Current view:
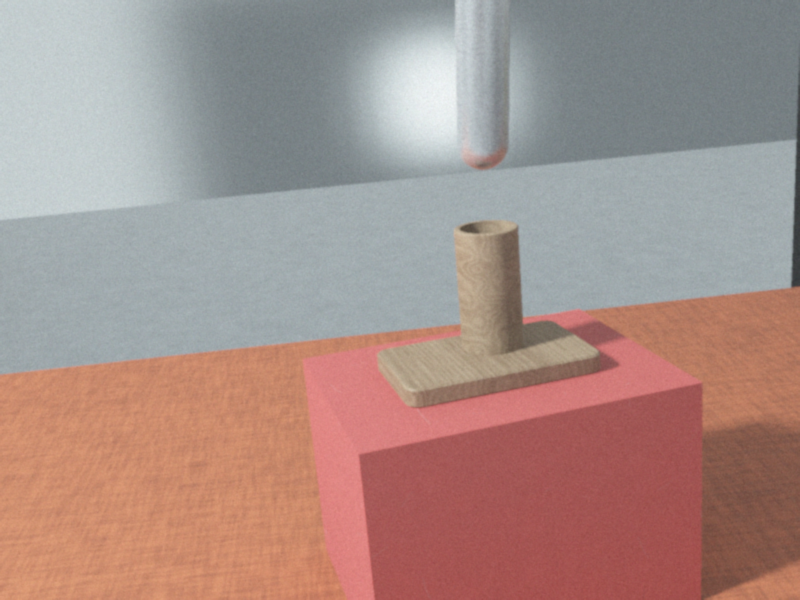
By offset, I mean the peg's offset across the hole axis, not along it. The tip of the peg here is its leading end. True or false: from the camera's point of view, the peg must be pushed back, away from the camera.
True
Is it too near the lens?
Yes
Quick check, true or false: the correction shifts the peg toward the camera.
False
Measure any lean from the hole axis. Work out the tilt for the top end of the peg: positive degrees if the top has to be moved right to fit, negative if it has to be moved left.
-3°
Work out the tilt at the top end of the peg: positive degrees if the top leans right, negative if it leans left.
+3°
